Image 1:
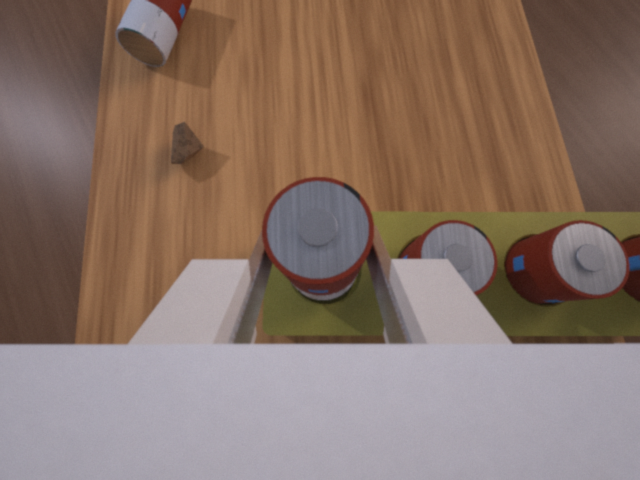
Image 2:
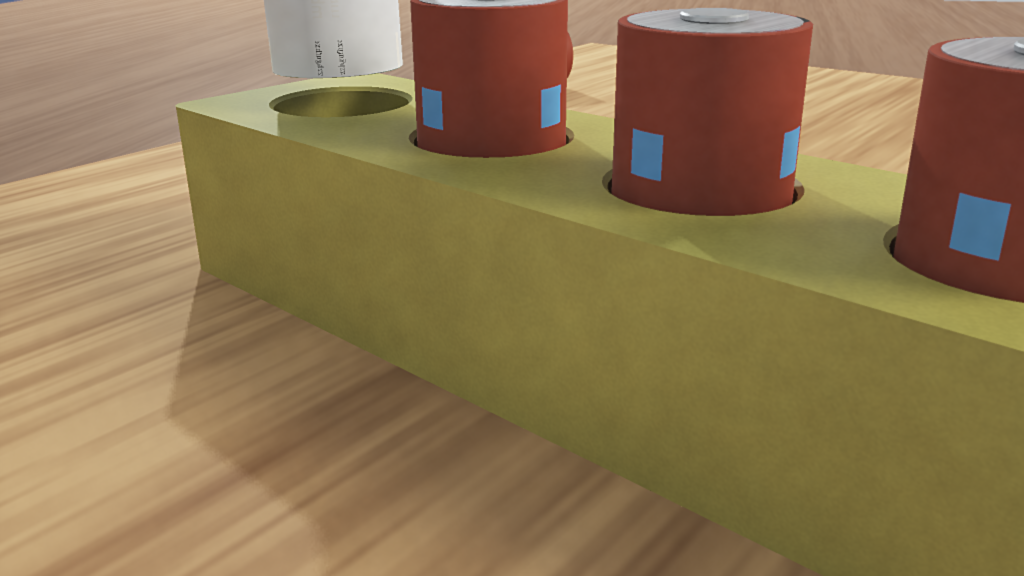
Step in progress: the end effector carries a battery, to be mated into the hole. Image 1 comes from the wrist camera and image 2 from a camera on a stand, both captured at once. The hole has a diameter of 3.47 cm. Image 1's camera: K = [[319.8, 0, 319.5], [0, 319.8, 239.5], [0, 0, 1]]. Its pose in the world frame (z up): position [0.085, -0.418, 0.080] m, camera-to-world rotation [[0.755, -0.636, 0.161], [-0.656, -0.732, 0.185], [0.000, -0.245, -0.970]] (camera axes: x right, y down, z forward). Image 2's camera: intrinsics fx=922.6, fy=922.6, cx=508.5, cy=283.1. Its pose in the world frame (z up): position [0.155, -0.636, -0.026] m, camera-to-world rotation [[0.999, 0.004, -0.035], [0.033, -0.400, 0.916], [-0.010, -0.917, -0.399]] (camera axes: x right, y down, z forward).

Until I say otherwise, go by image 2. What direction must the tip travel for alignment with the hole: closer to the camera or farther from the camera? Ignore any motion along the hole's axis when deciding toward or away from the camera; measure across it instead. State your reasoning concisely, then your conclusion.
Tip at (338, 68), hole at (341, 100)
Gap along the axis ≈ 8.1 mm
Pushed straight in, it lands at (340, 99)
Its miss has a component of 0.9 px farther from the camera
Scale that way ≈ 0.82 px/mm
Offset = 0.9 / 0.82 = 1.1 mm
Final answer: Closer
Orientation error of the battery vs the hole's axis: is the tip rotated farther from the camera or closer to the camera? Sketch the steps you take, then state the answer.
Tip at (338, 68)
10 mm back along its center line: (334, 28)
If it were straight, that would be at (334, 28)
The difference has a component of 0.2 px farther from the camera
At about 0.56 px/mm, that's 0.2 / 0.56 = 0.4 mm
Its upper end leans asin(0.4 / 10) = 2° that way, so its tip points closer to the camera
Final answer: Closer
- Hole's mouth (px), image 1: (324, 268)
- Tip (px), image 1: (323, 265)
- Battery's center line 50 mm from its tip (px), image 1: (319, 237)
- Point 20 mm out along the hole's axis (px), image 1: (325, 261)
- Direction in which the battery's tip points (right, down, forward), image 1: [0.03, 0.25, 0.97]
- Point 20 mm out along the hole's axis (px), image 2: (334, 21)
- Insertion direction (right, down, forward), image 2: [0.01, 0.92, 0.40]
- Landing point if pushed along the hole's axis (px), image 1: (322, 267)
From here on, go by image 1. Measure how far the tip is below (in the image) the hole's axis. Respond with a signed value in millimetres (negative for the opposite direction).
-0.5
